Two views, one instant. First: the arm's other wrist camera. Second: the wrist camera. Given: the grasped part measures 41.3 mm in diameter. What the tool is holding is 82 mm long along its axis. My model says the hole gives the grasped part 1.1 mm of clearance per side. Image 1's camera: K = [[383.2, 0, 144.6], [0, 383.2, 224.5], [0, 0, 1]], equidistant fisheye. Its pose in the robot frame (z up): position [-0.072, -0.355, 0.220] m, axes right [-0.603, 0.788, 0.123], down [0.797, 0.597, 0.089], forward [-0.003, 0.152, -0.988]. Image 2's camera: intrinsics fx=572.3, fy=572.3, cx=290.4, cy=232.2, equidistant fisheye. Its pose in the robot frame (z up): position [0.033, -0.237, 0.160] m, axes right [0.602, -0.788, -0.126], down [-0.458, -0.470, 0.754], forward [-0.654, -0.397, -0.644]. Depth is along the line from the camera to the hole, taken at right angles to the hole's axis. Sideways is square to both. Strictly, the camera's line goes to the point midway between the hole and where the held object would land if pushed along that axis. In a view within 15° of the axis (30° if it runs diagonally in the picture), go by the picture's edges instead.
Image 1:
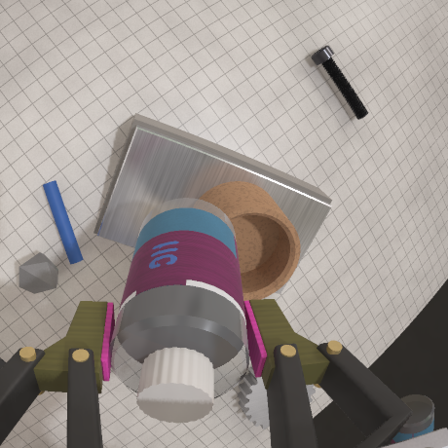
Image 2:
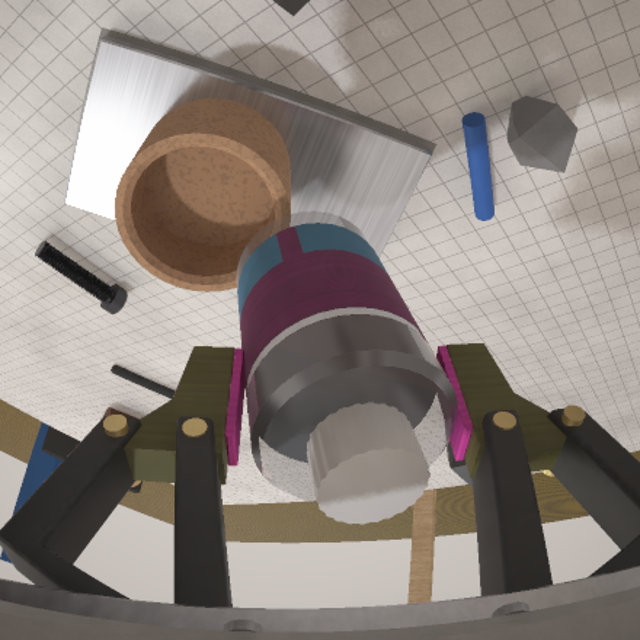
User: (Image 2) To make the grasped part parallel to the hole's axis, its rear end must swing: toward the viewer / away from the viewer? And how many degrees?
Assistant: 6 degrees away

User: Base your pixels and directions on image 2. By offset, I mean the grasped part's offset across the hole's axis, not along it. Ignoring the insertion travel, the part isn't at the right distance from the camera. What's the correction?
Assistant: Bring it closer to the camera.

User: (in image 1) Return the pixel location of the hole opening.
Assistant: (248, 258)

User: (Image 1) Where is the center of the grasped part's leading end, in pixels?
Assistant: (187, 238)

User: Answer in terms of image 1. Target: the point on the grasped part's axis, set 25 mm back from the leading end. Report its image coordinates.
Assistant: (185, 274)

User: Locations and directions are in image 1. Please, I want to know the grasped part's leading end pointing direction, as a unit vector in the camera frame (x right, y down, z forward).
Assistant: [0.12, -0.51, 0.85]

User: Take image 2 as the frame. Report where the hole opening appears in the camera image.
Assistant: (200, 218)

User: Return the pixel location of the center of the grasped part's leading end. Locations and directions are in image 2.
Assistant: (306, 274)

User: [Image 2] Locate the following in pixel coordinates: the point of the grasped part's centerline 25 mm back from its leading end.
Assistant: (320, 319)

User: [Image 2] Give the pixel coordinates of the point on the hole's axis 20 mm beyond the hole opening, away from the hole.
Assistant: (190, 253)

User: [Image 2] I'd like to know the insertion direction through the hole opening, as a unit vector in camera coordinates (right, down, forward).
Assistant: [0.00, -0.49, 0.87]

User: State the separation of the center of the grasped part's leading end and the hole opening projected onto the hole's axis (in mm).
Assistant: 7

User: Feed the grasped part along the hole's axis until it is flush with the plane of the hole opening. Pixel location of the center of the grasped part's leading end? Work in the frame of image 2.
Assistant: (306, 260)

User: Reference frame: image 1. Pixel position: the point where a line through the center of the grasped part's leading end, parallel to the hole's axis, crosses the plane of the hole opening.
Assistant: (185, 230)
